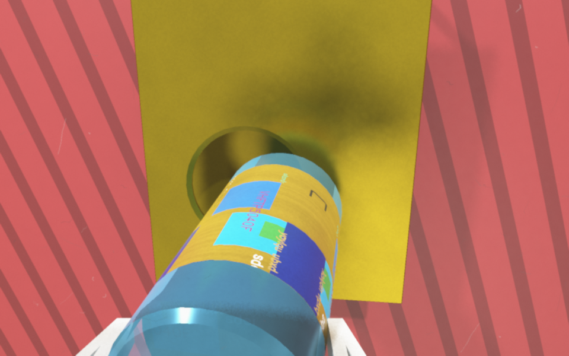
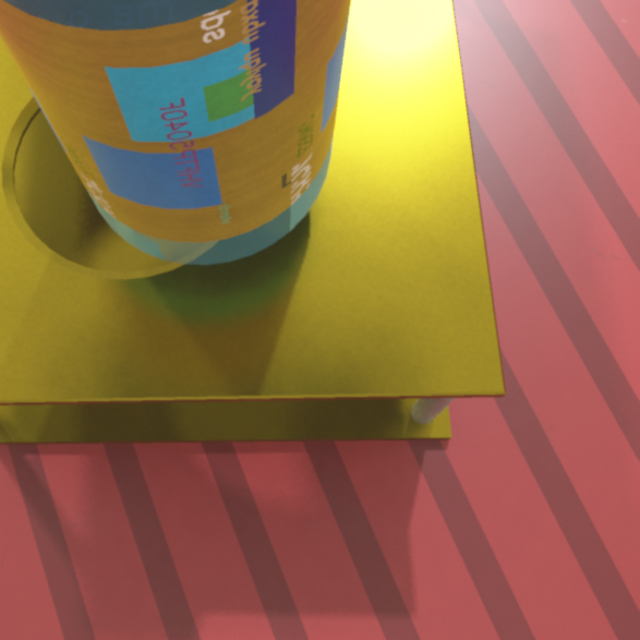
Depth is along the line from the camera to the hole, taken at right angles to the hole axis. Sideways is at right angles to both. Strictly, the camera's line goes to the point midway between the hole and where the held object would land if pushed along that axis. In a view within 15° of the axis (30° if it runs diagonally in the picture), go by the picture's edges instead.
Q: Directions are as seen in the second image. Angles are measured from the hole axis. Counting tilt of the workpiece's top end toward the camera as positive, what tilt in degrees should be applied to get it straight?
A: -4°
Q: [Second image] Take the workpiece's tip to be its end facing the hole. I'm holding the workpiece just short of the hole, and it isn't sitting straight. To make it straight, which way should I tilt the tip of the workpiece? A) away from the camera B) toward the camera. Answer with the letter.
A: B
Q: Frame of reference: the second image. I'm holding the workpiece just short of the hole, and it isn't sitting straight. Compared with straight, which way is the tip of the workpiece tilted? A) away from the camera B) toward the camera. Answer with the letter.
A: A
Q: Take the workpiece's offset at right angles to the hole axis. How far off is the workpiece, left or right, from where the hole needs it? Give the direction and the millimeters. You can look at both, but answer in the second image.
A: 15 mm right
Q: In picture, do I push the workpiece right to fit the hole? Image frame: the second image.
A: No
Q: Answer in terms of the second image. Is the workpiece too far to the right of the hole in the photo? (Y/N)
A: Y
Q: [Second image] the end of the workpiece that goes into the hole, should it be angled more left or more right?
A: left
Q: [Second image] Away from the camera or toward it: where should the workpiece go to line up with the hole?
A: Away from it
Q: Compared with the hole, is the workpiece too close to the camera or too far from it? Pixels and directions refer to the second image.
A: Too close
